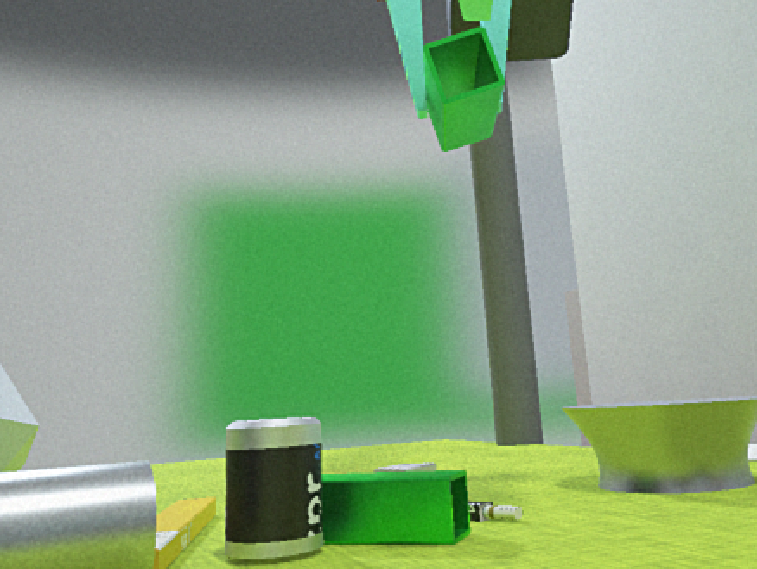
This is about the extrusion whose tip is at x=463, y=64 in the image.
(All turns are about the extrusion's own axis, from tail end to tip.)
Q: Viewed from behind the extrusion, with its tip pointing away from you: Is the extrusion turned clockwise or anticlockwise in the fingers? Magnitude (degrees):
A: clockwise, 15°
